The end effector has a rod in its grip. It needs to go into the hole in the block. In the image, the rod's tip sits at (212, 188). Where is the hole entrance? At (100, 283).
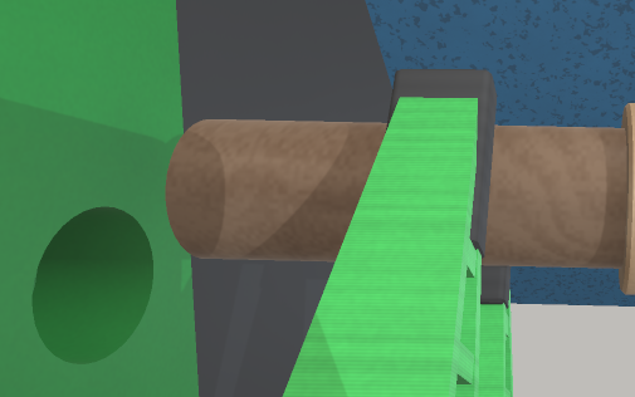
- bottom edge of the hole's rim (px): (91, 362)
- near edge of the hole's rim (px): (32, 289)
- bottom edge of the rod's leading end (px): (205, 258)
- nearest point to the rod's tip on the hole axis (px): (176, 285)
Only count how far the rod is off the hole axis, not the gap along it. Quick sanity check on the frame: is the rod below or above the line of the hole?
Above
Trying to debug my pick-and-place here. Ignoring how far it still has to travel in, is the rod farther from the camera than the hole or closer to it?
Farther
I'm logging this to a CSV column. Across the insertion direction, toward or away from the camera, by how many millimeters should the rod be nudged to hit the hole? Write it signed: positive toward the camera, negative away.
6
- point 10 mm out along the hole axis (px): (178, 285)
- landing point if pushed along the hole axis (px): (142, 187)
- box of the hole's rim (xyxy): [32, 206, 153, 364]
